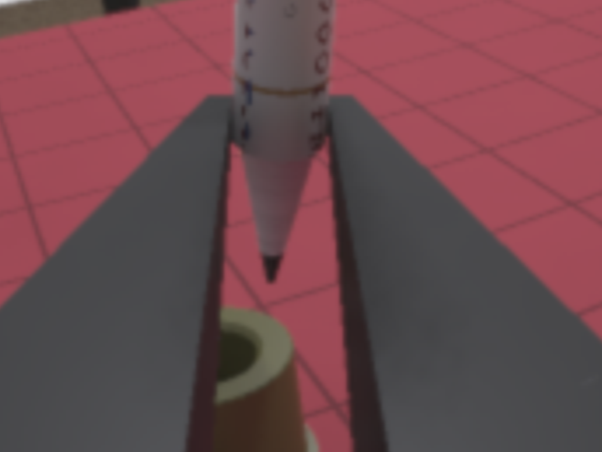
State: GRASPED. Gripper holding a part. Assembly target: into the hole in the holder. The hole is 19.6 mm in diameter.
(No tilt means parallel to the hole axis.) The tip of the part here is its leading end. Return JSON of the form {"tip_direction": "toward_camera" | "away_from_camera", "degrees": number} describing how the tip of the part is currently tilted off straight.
{"tip_direction": "away_from_camera", "degrees": 8.5}

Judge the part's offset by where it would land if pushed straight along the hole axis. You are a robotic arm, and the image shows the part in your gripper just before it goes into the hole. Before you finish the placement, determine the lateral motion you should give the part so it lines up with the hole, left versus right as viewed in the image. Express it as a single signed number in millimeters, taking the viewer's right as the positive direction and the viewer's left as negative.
-14.0 mm

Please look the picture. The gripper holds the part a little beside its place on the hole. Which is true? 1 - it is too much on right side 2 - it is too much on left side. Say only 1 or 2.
1

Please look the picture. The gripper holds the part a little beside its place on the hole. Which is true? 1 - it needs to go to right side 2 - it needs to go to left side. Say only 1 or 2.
2

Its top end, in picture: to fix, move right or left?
left

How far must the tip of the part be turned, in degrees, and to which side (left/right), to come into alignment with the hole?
8.7 degrees, right

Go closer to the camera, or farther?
Farther.
